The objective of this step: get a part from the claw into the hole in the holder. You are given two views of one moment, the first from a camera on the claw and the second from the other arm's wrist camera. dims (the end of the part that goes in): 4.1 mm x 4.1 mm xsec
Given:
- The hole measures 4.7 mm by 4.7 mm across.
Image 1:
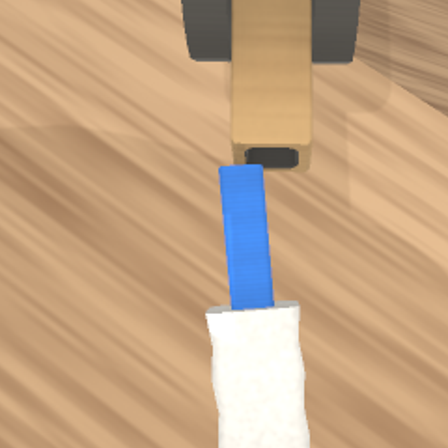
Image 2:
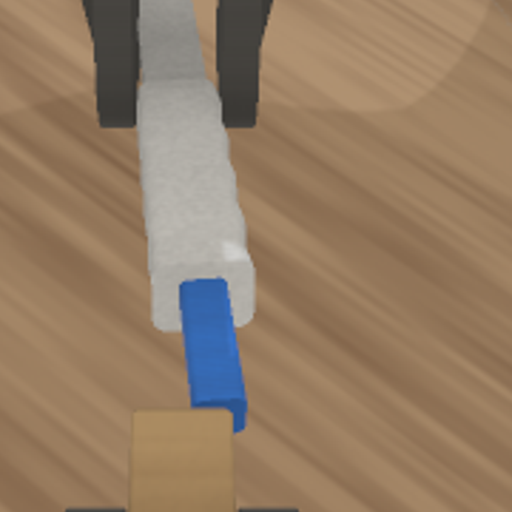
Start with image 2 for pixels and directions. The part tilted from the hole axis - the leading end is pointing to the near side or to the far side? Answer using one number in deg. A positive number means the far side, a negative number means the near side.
-17
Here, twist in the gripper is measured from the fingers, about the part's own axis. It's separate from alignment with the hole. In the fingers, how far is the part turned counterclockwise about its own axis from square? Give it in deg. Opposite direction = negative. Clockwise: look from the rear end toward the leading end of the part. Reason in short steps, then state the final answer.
Across its leading end, its midline runs from [193, 419] to [247, 415]
Square in the fingers, that would run from [193, 418] to [247, 415]
So it's rolled about 1° clockwise
Answer: -1
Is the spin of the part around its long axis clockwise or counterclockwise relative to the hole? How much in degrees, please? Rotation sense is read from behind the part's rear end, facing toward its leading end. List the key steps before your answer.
Across its leading end, its midline runs from [193, 419] to [247, 415]
Matched to the hole, that would run from [193, 419] to [247, 415]
So it's rolled about 0°
Answer: 0 degrees
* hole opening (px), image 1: [271, 158]
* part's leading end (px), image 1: [240, 166]
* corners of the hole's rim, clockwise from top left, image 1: [246, 147], [297, 148], [296, 168], [248, 167]
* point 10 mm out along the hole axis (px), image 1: [271, 261]
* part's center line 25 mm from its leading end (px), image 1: [263, 425]
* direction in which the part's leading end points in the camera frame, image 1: [-0.07, -0.99, -0.14]
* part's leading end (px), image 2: [220, 417]
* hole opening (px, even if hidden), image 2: [182, 427]
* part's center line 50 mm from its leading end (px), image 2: [171, 69]
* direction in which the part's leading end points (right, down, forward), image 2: [0.08, 0.56, -0.82]
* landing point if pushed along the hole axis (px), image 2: [220, 427]
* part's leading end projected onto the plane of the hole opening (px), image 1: [240, 158]
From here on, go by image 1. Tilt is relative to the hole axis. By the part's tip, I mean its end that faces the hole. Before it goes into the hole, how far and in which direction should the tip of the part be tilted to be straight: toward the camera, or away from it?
17° away from the camera
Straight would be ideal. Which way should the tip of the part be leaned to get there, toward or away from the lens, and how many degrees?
Away from the lens, 17°
